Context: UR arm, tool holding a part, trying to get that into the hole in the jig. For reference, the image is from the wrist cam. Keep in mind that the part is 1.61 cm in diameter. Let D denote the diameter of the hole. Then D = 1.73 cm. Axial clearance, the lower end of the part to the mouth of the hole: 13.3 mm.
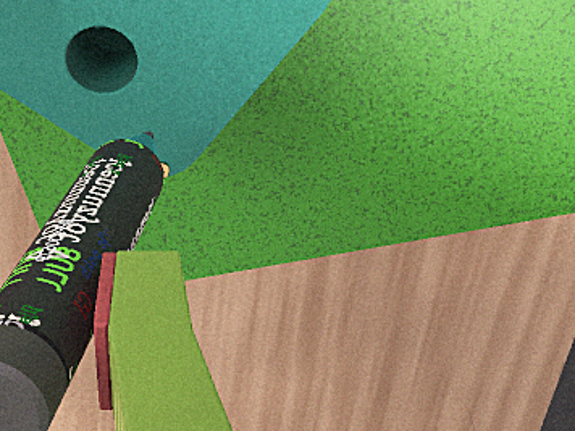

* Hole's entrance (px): [101, 61]
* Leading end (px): [149, 134]
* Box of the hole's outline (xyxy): [65, 27, 137, 93]
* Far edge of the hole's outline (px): [93, 92]
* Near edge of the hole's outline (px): [109, 28]
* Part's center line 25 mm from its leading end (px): [121, 182]
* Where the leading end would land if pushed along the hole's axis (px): [154, 108]

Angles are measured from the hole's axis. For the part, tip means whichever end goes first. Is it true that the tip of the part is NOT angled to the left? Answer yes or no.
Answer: yes

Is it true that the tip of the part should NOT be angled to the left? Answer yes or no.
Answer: no

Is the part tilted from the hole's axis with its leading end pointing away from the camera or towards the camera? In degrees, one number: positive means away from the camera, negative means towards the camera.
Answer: 3

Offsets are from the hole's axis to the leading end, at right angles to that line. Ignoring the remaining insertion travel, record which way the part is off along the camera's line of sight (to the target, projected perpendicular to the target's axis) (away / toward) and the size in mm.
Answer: Away, 8.5 mm

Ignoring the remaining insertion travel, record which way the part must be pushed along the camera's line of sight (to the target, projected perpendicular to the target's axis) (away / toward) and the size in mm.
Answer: Toward, 8.5 mm
